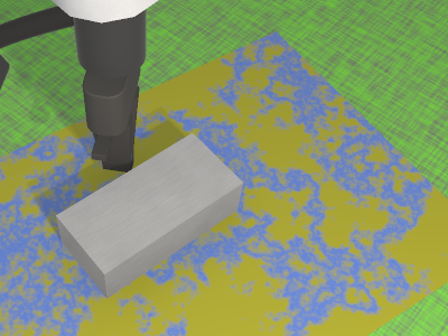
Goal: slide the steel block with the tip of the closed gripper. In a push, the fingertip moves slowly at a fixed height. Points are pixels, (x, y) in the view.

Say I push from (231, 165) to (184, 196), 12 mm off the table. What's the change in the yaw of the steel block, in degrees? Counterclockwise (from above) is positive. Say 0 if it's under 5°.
0
